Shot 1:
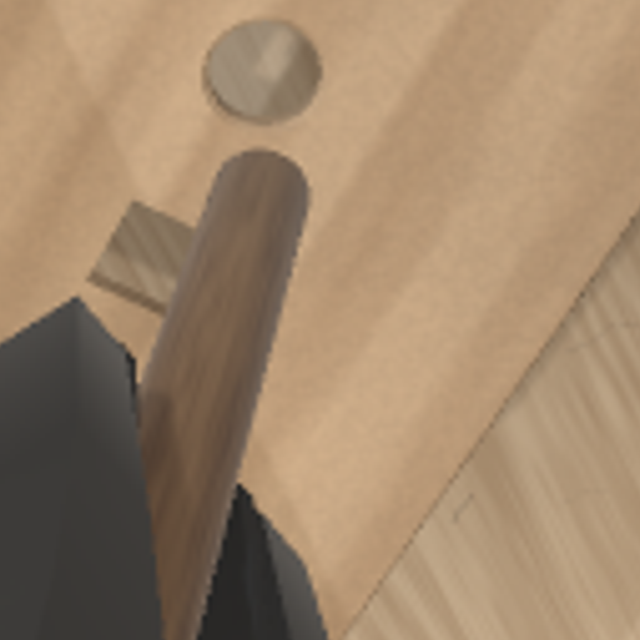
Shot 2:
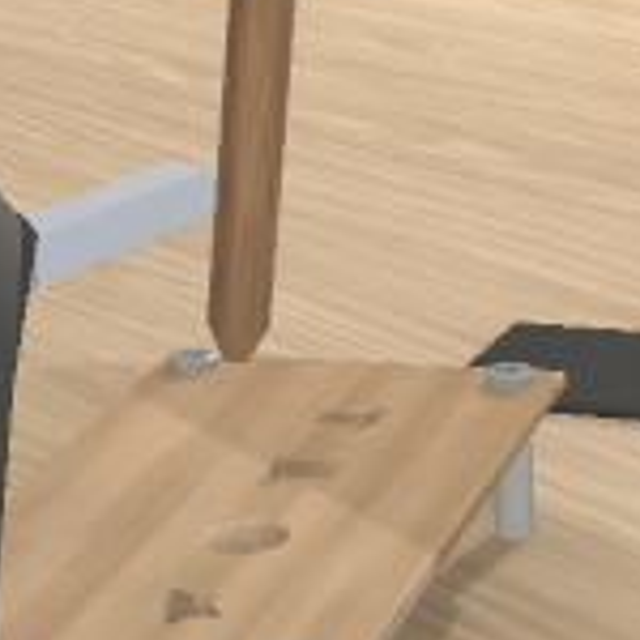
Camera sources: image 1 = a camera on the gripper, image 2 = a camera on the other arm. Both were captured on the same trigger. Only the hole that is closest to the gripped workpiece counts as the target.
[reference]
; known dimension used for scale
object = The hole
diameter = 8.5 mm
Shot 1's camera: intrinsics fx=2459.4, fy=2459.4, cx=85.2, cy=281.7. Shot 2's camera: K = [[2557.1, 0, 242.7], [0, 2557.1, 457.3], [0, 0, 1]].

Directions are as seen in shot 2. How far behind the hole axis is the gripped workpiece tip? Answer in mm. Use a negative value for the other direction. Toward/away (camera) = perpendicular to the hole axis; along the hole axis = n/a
-1.9
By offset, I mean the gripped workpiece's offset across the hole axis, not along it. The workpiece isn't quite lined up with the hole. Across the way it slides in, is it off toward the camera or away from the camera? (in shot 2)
toward
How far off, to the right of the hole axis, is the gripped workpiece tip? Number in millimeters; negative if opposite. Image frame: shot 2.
0.5
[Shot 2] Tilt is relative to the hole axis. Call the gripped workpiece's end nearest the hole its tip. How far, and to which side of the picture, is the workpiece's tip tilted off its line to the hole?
8° to the left
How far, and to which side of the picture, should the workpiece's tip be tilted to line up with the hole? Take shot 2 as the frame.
8° to the right
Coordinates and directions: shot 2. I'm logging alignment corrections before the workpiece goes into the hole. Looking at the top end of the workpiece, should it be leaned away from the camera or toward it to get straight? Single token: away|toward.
away
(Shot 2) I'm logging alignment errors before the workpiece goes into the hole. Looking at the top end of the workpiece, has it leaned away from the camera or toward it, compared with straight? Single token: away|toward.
toward
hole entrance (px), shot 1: (265, 76)
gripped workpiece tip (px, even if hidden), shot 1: (267, 174)
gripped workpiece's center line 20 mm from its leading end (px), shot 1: (229, 294)
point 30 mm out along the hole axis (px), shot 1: (274, 266)
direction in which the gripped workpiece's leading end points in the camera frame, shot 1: [0.18, -0.40, 0.90]
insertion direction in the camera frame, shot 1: [0.04, -0.48, 0.88]
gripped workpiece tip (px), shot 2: (236, 357)
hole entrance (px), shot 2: (245, 536)
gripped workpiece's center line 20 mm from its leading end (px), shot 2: (249, 170)
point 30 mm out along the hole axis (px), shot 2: (223, 263)
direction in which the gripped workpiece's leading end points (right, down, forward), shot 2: [-0.07, 0.91, 0.42]
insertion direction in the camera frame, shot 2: [0.08, 0.93, 0.36]
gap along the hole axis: 20.5 mm
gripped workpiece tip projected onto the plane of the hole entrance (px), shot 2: (250, 542)
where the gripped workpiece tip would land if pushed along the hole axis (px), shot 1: (261, 52)
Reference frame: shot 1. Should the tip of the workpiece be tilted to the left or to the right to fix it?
The tip should be tilted to the left.
